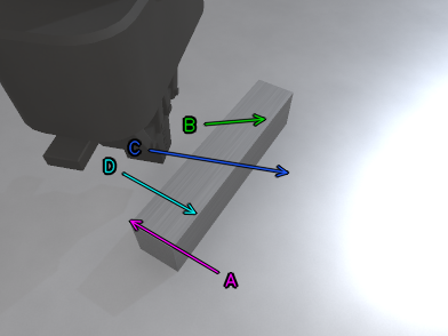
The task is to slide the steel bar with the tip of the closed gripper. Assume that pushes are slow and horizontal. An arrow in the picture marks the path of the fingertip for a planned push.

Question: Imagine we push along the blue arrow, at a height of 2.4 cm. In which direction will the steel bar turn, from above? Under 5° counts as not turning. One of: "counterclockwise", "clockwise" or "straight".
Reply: counterclockwise
